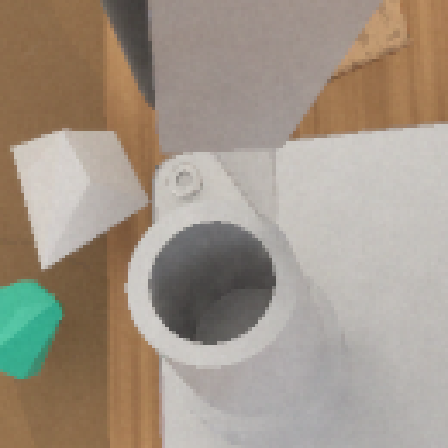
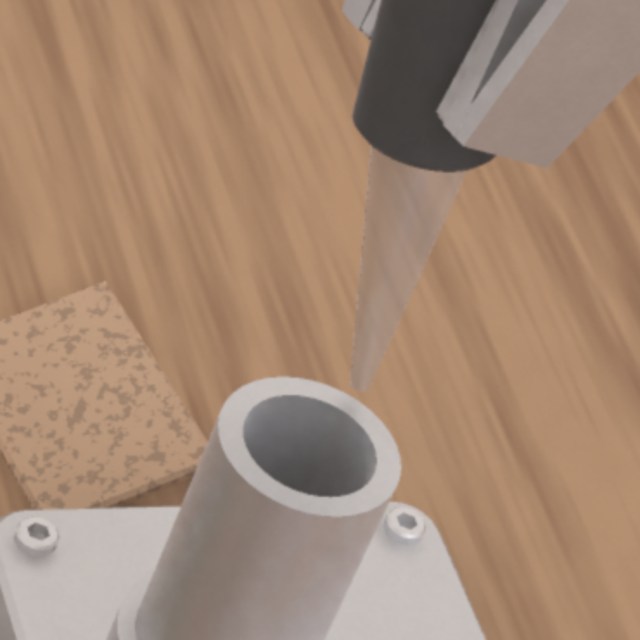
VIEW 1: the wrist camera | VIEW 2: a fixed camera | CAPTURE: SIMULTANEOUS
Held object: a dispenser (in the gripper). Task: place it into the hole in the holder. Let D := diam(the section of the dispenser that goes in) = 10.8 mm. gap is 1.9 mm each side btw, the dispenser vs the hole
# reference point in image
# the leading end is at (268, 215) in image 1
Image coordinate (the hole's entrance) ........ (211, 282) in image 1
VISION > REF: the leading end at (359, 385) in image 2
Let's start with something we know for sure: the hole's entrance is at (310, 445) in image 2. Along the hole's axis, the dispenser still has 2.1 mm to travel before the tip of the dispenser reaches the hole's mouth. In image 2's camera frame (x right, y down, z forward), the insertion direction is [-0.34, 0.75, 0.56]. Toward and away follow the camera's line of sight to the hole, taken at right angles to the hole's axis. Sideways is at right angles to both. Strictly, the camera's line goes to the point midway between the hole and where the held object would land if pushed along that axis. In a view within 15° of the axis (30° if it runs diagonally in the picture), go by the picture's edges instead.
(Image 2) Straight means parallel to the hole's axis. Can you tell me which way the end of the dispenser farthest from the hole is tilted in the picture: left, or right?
Left
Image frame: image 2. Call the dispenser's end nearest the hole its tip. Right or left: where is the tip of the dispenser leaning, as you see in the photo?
right
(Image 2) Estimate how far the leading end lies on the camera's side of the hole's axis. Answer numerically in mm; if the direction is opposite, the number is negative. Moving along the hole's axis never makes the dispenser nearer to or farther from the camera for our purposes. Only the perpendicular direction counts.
-9.6
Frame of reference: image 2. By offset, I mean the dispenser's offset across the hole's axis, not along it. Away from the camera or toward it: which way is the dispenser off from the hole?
away
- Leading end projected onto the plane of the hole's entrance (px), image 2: (353, 399)
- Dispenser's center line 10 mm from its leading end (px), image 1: (252, 170)
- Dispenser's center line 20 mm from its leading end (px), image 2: (401, 224)
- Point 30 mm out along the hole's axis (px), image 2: (402, 235)
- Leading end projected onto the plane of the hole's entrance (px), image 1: (270, 220)
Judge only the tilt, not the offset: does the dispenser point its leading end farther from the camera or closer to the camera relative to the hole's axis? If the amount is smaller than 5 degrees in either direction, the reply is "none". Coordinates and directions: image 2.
Closer
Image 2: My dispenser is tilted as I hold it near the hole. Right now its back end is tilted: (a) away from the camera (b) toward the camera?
a
